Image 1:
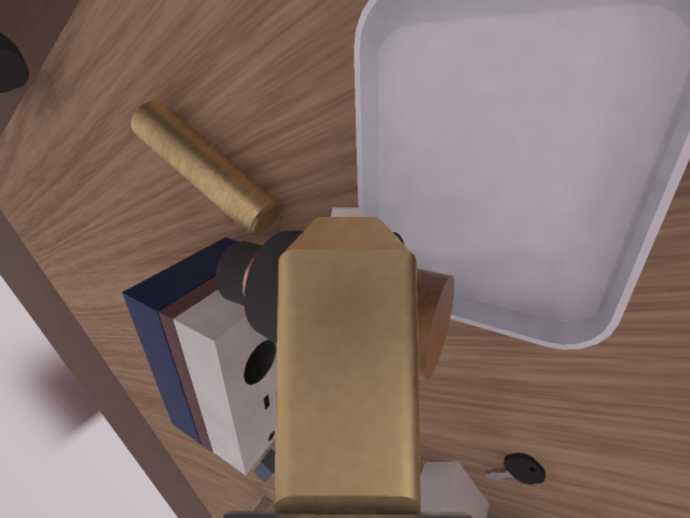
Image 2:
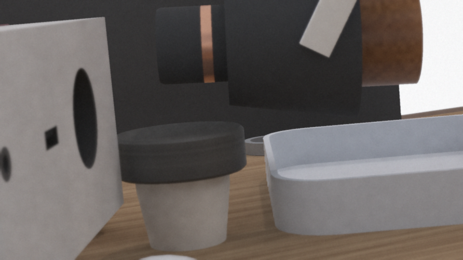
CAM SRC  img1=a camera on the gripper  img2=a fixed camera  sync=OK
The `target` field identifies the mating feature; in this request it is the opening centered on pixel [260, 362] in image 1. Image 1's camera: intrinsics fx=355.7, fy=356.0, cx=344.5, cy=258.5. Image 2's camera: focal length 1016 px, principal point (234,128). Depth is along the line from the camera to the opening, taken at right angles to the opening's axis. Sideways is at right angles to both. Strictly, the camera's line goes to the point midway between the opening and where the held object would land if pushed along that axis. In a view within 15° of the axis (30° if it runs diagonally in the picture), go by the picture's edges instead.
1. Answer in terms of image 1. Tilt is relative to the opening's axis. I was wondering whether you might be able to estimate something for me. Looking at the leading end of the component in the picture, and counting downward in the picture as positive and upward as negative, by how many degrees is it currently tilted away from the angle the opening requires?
+5°

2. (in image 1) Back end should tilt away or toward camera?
away

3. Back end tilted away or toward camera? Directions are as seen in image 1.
toward

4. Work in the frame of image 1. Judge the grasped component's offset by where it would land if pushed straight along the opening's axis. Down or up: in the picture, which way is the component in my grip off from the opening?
up

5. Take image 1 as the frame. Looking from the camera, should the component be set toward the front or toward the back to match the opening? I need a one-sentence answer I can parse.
It should be set toward the back.
